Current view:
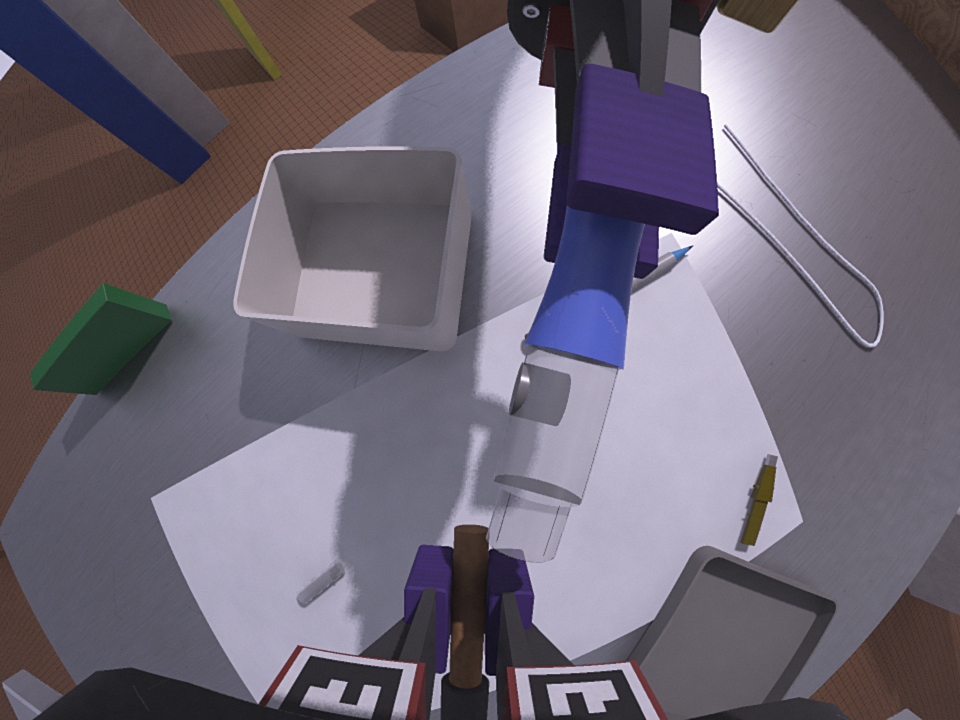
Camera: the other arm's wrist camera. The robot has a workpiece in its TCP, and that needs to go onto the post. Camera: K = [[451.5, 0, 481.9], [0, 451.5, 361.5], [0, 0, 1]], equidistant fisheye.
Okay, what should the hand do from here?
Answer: Tilt the workpiece's tail end 12° to the left and 6° away from the viewer, pivoting on its leading end. Shift the workpiece 9.7 mm to the left and 24.9 mm away from the viewer. Then guide it straight on.
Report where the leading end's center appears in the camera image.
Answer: (520, 546)
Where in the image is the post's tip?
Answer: (472, 528)
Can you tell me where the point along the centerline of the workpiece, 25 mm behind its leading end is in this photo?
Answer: (560, 409)
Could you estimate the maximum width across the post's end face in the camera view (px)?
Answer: 35
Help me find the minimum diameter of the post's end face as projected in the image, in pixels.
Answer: 9
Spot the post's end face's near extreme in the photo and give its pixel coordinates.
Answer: (470, 533)
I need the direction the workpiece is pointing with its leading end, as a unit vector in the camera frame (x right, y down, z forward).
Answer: [-0.25, 0.97, 0.00]
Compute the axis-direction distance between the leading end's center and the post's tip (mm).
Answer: 3.6
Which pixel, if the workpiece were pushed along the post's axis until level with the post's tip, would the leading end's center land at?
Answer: (519, 566)
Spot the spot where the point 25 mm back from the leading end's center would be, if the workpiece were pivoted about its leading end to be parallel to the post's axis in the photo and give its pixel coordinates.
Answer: (527, 404)
